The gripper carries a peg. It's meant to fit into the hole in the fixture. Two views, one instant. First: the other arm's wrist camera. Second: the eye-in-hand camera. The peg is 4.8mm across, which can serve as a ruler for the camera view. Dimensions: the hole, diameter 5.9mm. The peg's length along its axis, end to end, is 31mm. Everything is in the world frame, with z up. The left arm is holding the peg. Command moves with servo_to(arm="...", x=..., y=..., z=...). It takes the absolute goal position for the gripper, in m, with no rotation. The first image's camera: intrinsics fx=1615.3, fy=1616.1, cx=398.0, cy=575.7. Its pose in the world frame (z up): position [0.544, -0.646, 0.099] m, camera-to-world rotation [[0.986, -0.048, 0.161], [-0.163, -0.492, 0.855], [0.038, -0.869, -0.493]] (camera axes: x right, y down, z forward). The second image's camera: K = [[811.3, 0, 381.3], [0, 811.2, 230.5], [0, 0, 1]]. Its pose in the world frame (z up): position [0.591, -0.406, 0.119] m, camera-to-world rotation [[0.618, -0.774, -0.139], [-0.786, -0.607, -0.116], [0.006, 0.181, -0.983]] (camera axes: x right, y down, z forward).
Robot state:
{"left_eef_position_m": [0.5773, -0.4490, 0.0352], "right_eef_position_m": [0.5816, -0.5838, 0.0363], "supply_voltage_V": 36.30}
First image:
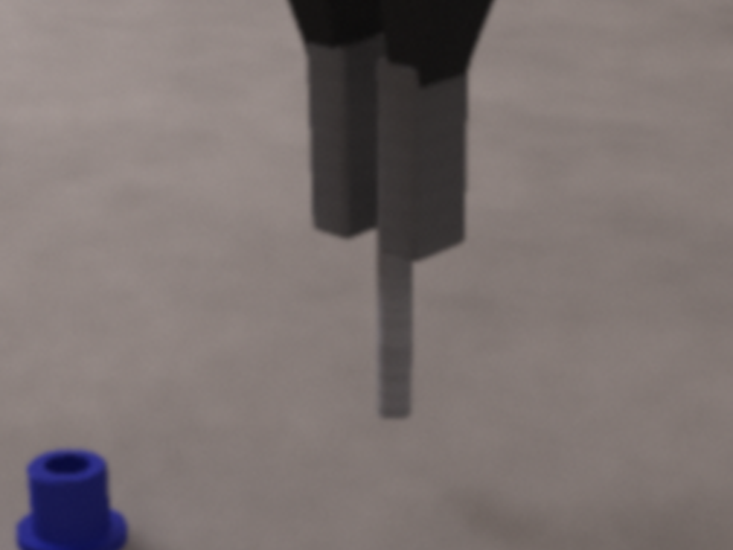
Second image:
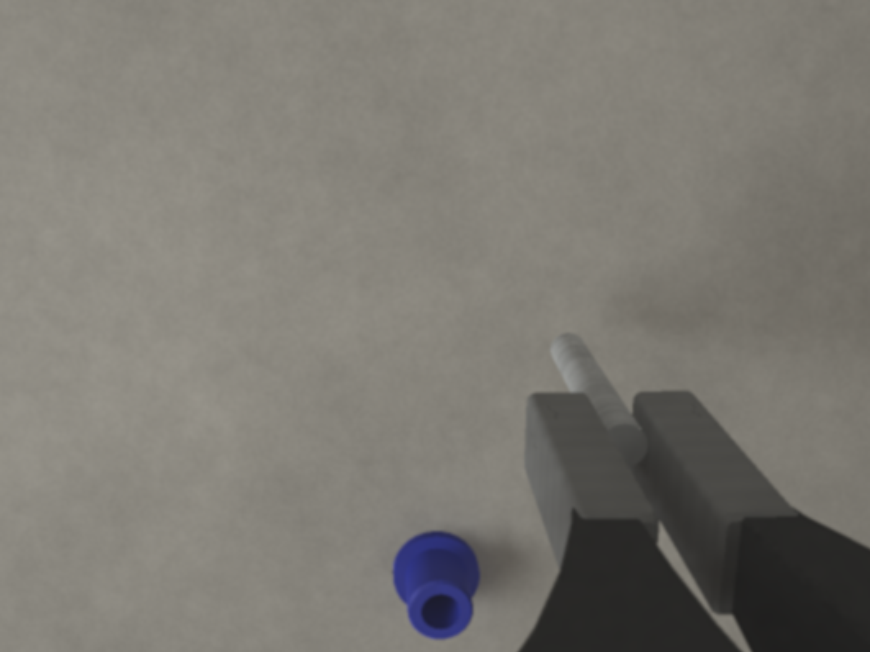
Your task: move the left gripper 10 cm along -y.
servo_to(arm="left", x=0.5773, y=-0.5490, z=0.0352)
